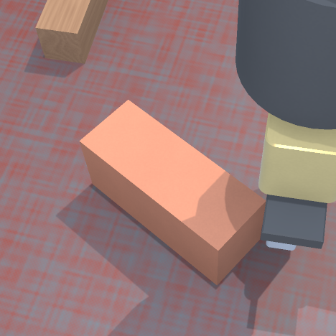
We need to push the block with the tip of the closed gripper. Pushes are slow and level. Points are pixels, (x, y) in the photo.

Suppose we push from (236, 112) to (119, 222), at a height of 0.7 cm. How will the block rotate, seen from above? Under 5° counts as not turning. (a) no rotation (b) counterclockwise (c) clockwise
b
